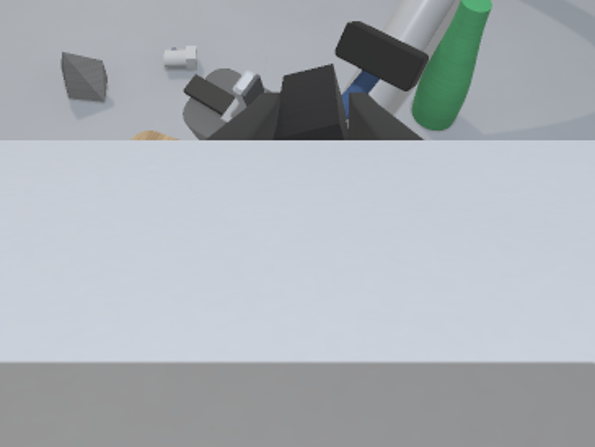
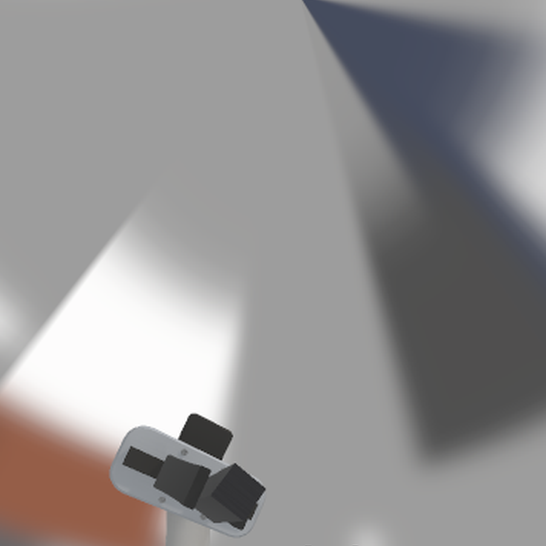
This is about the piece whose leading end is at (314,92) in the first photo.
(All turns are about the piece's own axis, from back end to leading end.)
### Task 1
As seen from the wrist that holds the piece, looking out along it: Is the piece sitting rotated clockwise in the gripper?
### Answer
No
